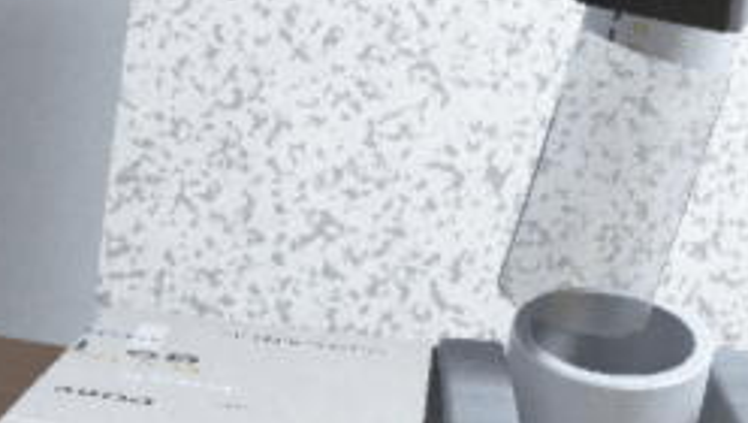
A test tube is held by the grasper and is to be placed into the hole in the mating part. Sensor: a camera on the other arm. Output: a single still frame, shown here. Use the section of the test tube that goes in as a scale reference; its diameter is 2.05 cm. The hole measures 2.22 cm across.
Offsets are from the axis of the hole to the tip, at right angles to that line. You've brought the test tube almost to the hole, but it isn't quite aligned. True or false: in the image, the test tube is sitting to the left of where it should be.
True
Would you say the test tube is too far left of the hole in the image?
Yes
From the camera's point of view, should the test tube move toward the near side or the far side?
Toward the near side.
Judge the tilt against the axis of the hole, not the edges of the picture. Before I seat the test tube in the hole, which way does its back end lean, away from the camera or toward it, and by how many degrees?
Away from the camera, by 6 degrees.
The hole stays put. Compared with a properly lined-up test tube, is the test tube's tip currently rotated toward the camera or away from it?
The tip is rotated 6° toward the camera.
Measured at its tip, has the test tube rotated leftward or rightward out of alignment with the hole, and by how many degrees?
Leftward, 10°
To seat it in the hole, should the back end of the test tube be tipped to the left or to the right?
left
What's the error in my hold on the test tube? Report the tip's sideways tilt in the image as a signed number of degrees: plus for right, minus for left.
-10°
